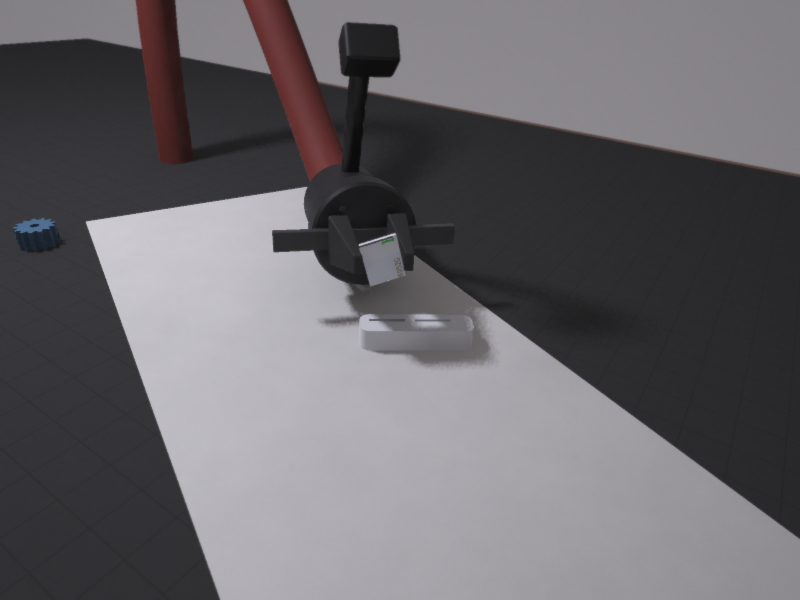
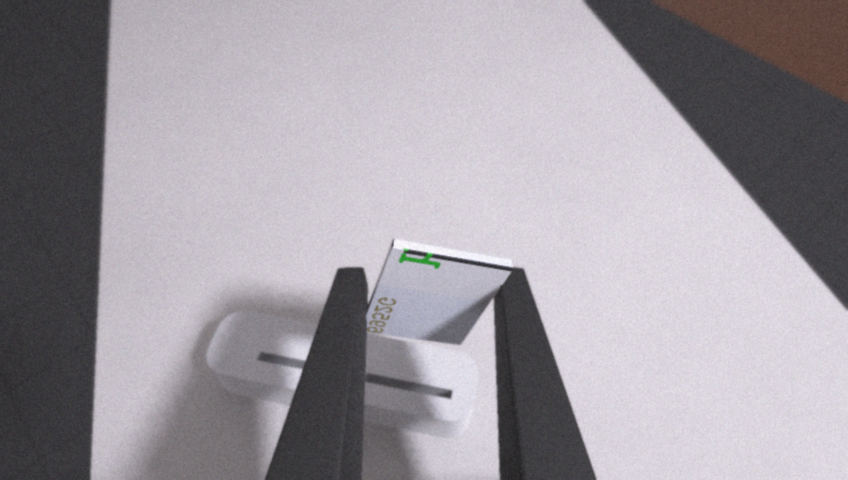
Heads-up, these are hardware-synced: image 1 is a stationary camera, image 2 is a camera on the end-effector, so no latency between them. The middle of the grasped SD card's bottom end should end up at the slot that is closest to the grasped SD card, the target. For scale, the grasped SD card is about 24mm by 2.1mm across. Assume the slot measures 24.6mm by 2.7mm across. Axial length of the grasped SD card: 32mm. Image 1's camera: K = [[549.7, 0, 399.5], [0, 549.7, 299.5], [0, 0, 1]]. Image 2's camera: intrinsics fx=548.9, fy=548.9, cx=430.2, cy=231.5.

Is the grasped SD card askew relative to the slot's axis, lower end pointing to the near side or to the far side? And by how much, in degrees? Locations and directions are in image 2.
3° to the near side
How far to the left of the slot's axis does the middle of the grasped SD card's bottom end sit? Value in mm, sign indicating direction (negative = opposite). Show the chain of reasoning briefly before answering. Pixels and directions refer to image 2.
Lower end at [411, 335], slot at [408, 385]
Gap along the axis ≈ 31.5 mm
Pushed straight in, it lands at [411, 385]
Its miss has a component of 3.1 px right
Scale that way ≈ 3.6 px/mm
Offset = 3.1 / 3.6 = 0.9 mm
=> -0.9
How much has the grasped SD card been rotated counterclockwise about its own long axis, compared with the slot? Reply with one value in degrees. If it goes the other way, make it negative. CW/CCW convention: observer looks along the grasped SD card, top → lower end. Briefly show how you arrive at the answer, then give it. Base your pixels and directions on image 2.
Across its lower end, its midline runs from [360, 328] to [460, 341]
Matched to the slot, that would run from [361, 319] to [459, 350]
So it's rolled about 11° counterclockwise
=> 11
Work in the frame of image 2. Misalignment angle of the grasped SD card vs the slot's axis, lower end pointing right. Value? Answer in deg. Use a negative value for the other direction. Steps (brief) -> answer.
Lower end at [411, 335]
30 mm back along its center line: [451, 259]
If it were straight, that would be at [410, 264]
The difference has a component of 41.4 px right
At about 5.25 px/mm, that's 41.4 / 5.25 = 7.9 mm
Its top leans asin(7.9 / 30) = 15° that way, so its lower end points left
=> -15
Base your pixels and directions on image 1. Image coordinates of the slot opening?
[387, 320]
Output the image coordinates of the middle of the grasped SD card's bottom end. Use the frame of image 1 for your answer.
[387, 280]
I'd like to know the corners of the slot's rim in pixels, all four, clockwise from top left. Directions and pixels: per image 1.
[369, 318], [404, 319], [405, 321], [369, 321]
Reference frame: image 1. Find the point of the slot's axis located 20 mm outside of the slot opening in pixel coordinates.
[388, 295]
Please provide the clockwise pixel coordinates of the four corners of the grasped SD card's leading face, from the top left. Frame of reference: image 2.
[360, 324], [459, 337], [460, 345], [359, 332]
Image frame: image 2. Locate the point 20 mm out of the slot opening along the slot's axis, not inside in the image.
[407, 356]
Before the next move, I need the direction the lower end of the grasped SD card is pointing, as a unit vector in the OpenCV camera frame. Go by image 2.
[-0.28, 0.62, 0.73]
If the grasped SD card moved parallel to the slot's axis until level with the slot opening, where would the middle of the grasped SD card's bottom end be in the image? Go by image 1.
[385, 320]
